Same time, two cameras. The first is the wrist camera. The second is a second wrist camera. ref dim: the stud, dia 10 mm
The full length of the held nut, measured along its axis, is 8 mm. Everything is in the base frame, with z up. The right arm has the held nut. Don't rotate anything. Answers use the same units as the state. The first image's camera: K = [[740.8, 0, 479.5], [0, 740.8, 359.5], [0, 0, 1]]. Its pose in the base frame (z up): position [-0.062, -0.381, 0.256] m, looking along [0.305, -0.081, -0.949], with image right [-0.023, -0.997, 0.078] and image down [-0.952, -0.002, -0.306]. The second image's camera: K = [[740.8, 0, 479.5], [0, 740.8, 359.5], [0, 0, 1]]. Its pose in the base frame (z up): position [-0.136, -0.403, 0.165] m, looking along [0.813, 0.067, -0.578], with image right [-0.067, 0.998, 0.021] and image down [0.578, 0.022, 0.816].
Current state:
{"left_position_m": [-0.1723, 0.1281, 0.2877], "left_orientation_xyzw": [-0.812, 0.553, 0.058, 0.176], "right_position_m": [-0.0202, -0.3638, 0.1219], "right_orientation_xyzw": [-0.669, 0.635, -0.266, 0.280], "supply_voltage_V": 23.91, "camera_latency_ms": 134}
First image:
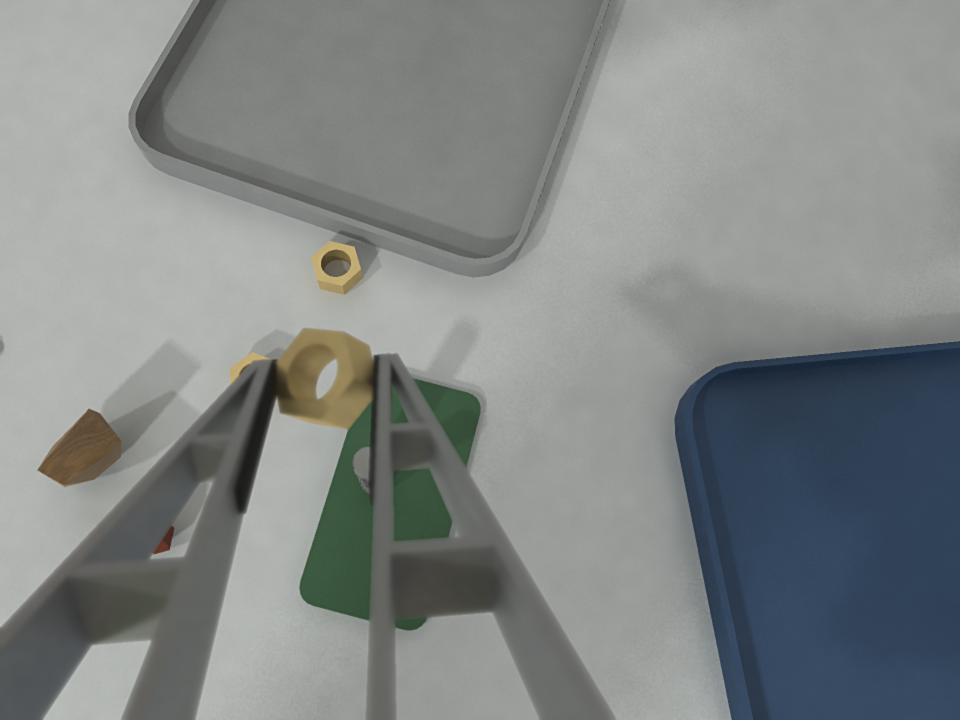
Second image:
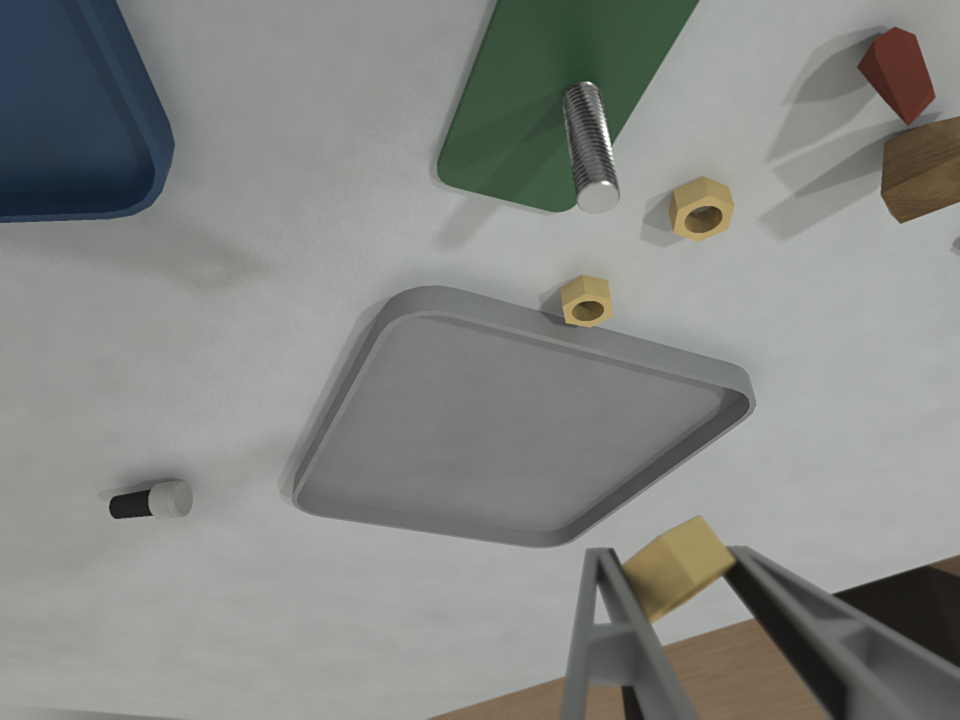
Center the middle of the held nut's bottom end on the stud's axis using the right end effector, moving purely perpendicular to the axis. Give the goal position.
[-0.0205, -0.3640, 0.1219]
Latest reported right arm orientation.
[-0.669, 0.635, -0.266, 0.280]
